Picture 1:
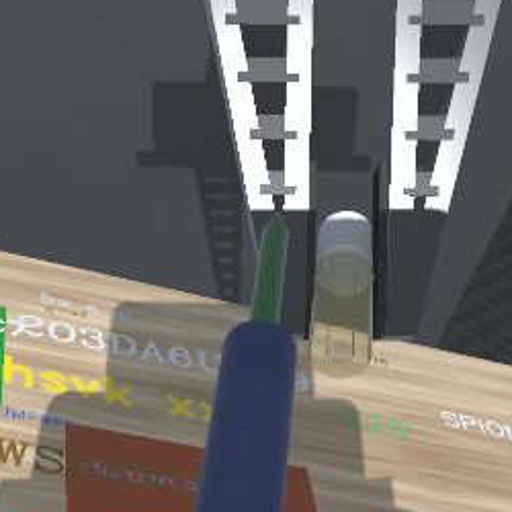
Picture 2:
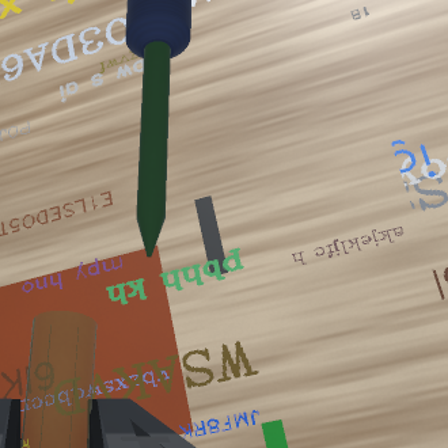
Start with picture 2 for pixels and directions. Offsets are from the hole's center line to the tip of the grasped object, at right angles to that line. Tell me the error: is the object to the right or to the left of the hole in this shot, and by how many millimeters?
To the right, 9.0 millimeters
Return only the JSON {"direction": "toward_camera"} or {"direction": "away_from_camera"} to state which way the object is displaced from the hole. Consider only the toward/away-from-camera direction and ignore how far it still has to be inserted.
{"direction": "toward_camera"}
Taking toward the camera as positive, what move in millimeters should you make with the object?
-18.8 mm
